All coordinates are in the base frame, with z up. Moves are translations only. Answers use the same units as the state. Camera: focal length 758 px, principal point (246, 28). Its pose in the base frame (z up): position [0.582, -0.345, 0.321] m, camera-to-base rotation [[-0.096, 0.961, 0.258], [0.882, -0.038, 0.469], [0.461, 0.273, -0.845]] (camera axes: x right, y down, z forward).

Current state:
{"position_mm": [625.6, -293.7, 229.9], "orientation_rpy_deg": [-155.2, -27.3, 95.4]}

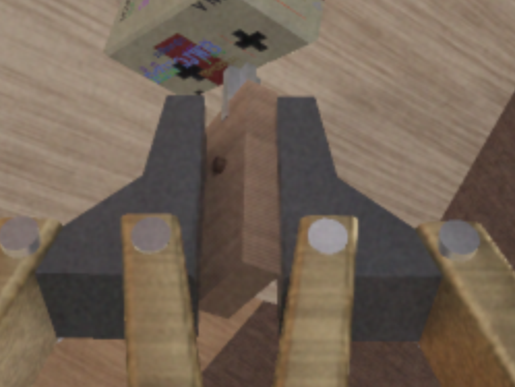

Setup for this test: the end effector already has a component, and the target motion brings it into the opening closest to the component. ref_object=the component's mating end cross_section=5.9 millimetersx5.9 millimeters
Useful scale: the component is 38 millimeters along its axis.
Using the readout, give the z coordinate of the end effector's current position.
229.9
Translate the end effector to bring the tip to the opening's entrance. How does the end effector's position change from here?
[-4.4, 3.1, -4.0]
